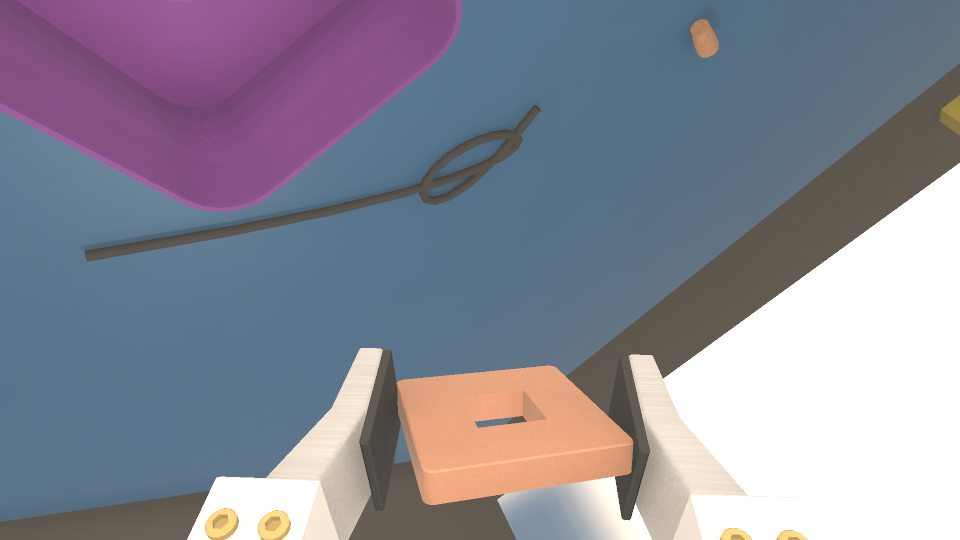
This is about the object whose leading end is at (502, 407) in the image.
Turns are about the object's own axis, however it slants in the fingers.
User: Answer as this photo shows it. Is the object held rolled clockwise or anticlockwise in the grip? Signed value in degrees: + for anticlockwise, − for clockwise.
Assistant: +18

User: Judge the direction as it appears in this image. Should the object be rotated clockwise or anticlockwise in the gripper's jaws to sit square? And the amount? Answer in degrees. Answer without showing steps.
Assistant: 18° clockwise

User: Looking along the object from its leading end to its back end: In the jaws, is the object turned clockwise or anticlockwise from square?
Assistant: Anticlockwise
